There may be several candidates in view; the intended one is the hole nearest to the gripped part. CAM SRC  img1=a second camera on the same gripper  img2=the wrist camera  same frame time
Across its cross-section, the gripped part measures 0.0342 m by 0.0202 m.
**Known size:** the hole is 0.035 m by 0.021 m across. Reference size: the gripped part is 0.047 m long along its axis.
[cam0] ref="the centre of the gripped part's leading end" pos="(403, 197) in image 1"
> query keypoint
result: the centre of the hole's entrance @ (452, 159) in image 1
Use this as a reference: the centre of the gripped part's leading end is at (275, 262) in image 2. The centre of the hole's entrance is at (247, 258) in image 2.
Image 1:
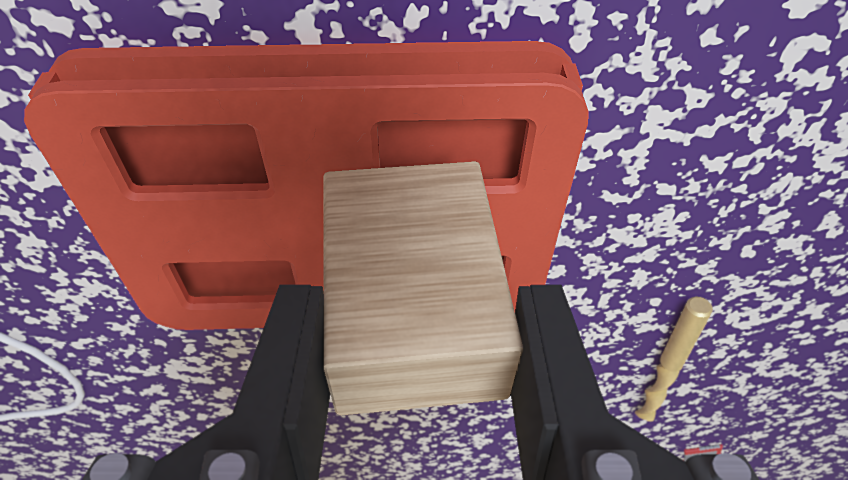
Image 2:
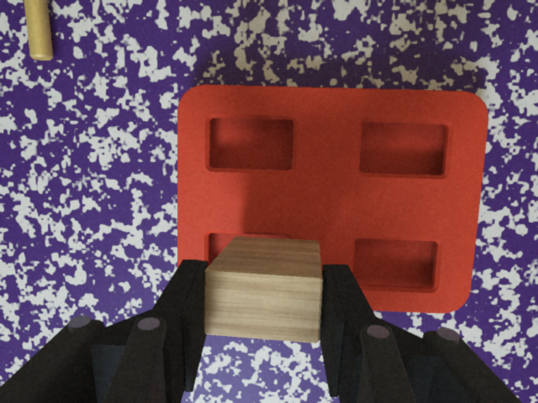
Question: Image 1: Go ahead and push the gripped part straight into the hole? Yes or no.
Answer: No. Tilt the gripped part's rear end 4° to the left, pivoting on its leading end. Shift the gripped part 12.0 mm to the right and 1.3 mm toward the viewer. Then guide it straight in.
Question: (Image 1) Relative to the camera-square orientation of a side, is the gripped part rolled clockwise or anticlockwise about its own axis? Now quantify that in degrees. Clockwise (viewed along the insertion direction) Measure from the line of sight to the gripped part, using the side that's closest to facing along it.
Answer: 3° clockwise
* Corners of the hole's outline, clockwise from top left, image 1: (376, 126), (531, 123), (519, 189), (381, 192)
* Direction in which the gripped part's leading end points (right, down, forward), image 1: [-0.10, -0.77, 0.63]
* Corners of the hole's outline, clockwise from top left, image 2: (207, 233), (289, 236), (287, 283), (207, 280)
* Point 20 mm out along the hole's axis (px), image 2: (243, 273)
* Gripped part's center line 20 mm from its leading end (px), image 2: (270, 277)
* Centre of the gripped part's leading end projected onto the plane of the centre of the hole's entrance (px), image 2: (275, 255)
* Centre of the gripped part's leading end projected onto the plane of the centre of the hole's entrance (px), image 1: (402, 166)
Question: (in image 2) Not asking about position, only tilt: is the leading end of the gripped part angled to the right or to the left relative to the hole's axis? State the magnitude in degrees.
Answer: 4° right
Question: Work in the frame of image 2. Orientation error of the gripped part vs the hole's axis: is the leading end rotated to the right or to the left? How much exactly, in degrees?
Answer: 4° right
